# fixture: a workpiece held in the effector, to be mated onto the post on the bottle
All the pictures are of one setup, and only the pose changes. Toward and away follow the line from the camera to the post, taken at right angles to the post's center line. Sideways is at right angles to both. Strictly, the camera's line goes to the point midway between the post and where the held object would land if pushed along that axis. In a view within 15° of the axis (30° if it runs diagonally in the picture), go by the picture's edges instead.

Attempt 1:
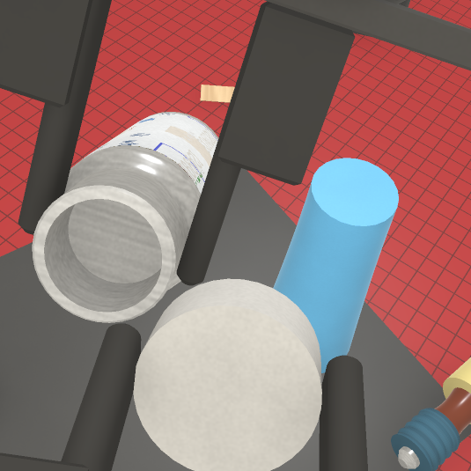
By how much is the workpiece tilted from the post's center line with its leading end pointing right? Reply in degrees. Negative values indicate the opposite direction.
2

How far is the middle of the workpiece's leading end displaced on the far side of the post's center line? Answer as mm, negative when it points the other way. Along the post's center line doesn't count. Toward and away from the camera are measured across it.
5

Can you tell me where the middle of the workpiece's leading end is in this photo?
(234, 359)

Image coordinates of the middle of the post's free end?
(103, 256)

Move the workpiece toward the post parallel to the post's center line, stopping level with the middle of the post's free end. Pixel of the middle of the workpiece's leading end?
(238, 336)

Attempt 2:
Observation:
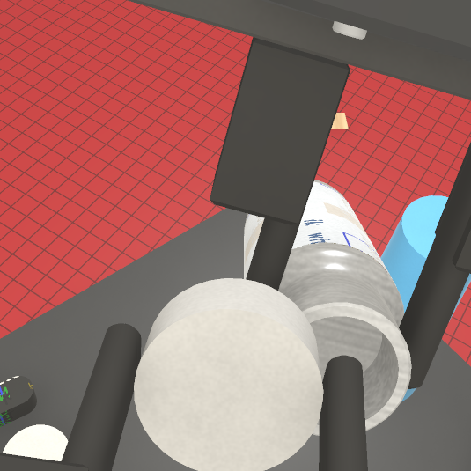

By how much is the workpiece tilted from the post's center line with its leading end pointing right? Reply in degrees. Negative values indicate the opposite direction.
2

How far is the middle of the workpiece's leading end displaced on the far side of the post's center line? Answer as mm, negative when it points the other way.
-6

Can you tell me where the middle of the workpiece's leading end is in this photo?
(232, 356)

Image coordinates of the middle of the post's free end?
(337, 373)

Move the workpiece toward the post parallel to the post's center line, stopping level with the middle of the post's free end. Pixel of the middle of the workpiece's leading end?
(232, 353)

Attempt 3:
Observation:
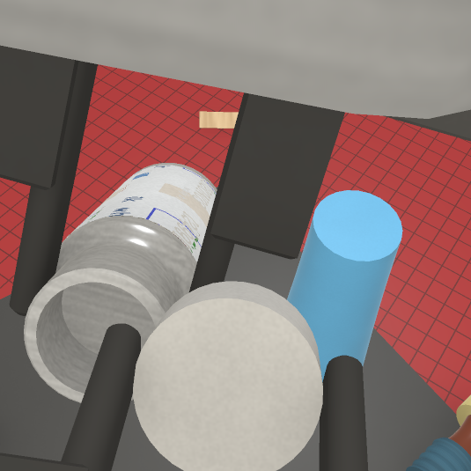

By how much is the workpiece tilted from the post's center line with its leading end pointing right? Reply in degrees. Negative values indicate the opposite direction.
3

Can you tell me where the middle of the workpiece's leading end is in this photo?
(233, 365)

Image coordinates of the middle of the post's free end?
(96, 340)

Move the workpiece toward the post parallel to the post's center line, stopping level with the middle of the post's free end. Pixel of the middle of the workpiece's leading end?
(234, 358)
